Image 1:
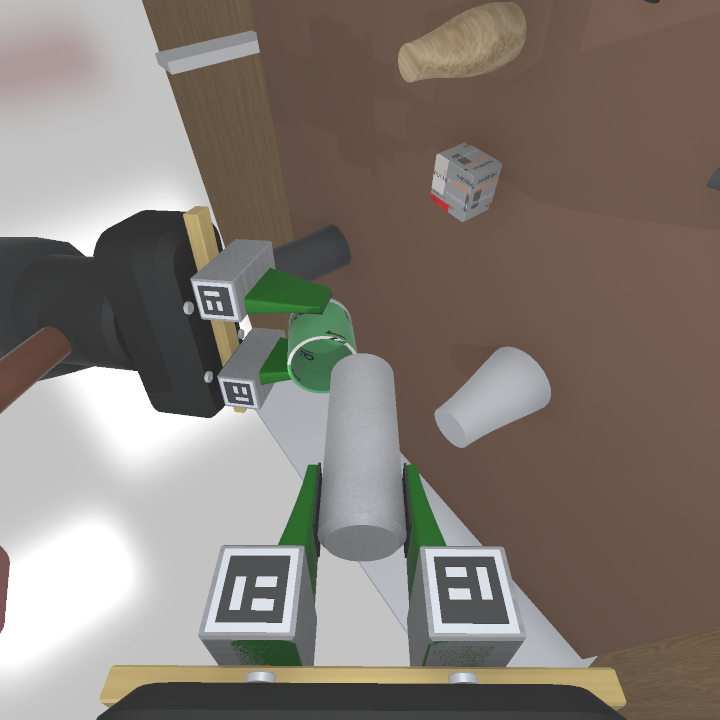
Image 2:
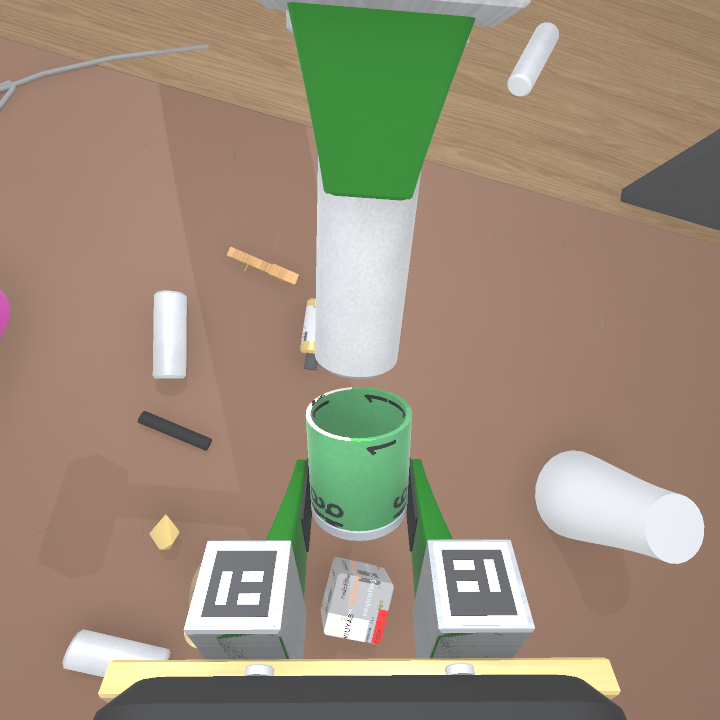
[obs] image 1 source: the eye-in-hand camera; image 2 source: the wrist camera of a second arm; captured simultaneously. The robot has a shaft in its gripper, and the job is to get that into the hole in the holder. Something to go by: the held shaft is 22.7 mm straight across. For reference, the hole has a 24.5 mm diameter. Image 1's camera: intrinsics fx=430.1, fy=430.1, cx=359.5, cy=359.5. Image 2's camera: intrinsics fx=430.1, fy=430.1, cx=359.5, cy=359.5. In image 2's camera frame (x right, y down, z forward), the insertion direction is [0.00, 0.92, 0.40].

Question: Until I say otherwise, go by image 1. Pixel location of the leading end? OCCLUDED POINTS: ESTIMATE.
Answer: (362, 374)
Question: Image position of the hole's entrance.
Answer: (323, 366)
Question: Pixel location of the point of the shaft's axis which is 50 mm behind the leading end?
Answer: (362, 495)
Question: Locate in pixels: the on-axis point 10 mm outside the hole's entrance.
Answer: (324, 382)
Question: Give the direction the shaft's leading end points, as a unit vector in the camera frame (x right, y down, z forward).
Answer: [0.01, -0.64, 0.76]
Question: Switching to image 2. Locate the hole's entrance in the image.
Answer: (358, 411)
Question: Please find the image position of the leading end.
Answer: (355, 360)
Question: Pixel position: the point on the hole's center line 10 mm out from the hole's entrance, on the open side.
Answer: (358, 375)
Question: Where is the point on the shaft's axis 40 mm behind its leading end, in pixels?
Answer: (366, 211)
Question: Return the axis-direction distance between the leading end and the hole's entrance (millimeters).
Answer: 7.9 mm
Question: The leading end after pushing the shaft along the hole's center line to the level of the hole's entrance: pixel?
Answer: (355, 386)
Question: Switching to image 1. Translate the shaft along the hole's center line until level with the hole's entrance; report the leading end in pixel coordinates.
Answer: (359, 361)
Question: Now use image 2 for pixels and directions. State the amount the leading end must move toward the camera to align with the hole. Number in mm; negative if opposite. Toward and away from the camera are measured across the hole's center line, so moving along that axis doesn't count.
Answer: 13.9
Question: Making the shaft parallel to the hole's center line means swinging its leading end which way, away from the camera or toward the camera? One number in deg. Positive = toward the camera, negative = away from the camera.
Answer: 7
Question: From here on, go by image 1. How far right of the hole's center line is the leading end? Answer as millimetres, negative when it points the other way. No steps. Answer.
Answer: 13.9
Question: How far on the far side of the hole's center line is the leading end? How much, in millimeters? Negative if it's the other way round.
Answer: 0.0
